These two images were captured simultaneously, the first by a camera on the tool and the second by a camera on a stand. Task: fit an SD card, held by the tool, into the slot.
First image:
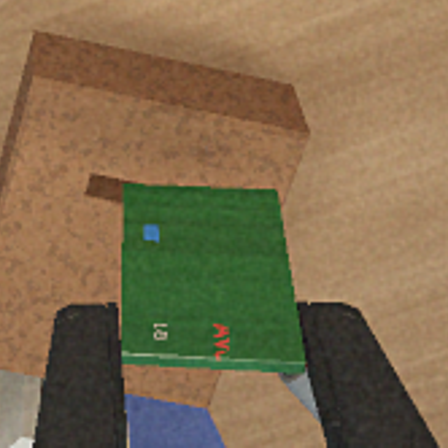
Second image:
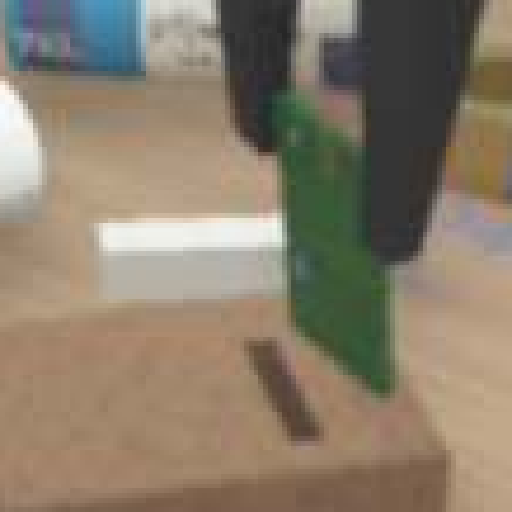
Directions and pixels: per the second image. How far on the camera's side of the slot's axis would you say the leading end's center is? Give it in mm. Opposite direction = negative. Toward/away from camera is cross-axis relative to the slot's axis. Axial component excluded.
1
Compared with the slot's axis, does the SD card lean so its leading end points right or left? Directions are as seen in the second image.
Right
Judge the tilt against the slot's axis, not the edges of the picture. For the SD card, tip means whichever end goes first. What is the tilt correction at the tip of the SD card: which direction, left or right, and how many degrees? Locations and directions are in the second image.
Left, 5.5°
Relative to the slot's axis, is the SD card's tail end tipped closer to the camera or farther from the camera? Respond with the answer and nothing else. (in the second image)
Farther
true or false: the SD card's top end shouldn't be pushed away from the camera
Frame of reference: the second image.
true
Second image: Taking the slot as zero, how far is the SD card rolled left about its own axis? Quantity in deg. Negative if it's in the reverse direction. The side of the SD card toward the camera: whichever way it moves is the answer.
-14.1
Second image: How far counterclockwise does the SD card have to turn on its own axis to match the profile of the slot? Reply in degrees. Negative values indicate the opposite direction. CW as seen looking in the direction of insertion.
-14.1
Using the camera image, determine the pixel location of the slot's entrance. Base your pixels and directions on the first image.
(166, 201)
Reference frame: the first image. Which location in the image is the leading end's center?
(199, 190)
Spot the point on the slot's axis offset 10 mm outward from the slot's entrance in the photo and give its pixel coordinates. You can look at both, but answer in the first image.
(172, 244)
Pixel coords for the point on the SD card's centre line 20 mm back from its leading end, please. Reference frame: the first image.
(207, 291)
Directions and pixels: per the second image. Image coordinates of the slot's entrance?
(282, 388)
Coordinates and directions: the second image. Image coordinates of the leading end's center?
(340, 359)
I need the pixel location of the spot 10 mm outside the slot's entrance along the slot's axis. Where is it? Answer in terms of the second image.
(284, 320)
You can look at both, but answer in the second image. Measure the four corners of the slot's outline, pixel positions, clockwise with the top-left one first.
(242, 341), (273, 337), (324, 438), (292, 442)
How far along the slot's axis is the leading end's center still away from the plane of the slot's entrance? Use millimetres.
5 mm
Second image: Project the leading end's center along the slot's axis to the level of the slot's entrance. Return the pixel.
(338, 393)
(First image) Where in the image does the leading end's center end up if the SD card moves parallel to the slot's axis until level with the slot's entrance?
(195, 170)
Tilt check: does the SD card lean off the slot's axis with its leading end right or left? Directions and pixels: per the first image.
Right
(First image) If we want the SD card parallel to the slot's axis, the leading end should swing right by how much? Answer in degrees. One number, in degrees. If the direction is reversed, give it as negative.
-4.7
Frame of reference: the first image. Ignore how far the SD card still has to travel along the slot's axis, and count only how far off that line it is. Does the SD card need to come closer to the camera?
No.
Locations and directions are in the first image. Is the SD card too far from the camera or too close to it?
Too close to the camera, by 5 mm.
